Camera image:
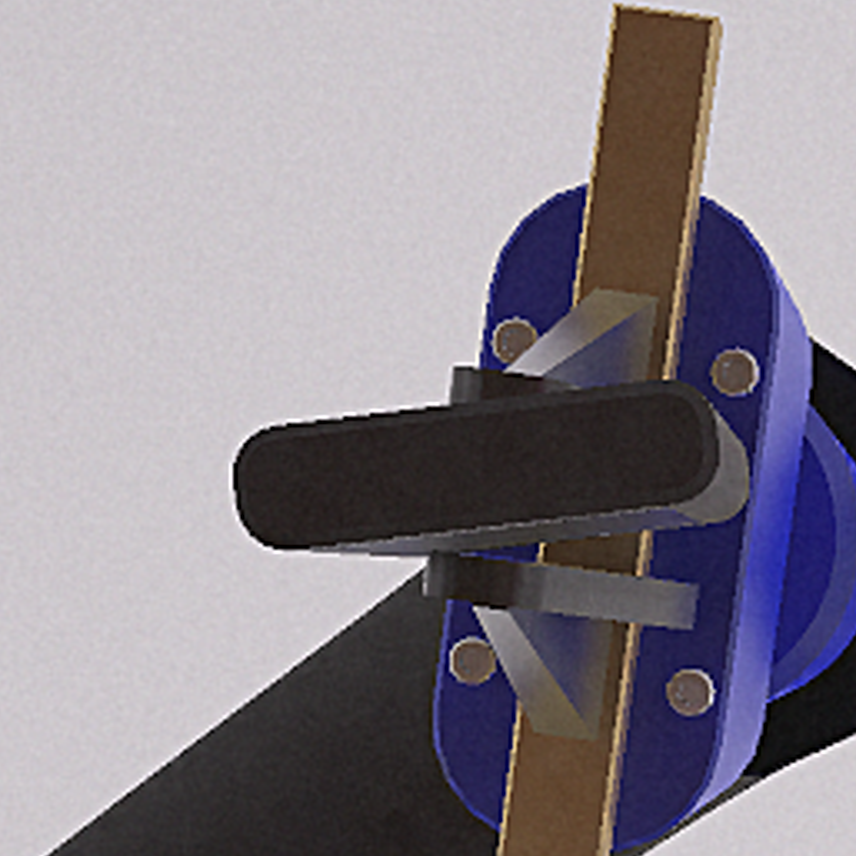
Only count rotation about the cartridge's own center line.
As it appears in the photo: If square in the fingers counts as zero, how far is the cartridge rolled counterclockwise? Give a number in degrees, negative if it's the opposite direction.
15
